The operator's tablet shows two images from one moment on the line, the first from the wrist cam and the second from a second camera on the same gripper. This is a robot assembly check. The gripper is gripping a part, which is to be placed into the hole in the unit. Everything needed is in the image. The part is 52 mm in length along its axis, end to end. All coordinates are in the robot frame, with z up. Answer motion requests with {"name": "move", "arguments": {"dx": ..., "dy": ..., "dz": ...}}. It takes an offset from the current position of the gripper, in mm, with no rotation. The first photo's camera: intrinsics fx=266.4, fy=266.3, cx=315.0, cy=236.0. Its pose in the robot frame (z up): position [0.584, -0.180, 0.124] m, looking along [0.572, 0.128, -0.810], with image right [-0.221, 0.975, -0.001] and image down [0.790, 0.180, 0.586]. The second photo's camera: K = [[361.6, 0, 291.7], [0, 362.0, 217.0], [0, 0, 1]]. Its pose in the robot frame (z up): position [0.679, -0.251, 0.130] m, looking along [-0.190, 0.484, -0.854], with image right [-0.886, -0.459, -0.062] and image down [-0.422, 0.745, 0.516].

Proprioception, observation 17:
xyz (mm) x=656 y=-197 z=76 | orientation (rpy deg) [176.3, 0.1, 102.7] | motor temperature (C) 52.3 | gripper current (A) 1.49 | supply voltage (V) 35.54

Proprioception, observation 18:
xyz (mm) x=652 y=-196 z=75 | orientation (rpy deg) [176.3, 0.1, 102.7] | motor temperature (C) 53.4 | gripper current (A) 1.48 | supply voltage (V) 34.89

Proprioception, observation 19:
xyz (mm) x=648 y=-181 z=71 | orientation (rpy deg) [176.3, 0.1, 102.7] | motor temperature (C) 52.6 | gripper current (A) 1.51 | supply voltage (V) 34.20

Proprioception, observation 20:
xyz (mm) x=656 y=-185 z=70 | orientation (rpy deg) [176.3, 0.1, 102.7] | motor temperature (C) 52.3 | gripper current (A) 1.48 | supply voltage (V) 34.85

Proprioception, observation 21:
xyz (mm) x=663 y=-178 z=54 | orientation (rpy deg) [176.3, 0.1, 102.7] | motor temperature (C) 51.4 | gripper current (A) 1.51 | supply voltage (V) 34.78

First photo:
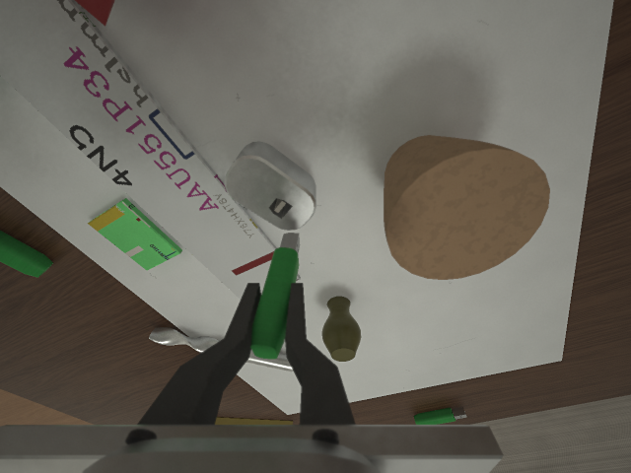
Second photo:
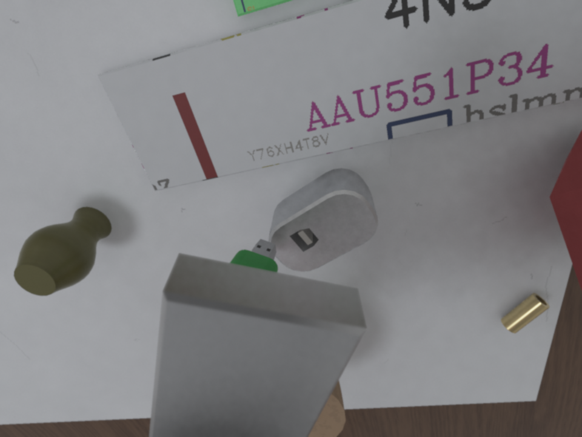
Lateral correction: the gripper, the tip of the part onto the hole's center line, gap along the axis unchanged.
{"name": "move", "arguments": {"dx": -12, "dy": -8, "dz": 0}}
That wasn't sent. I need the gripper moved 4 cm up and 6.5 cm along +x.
{"name": "move", "arguments": {"dx": 65, "dy": 0, "dz": 40}}
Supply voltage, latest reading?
34.78 V
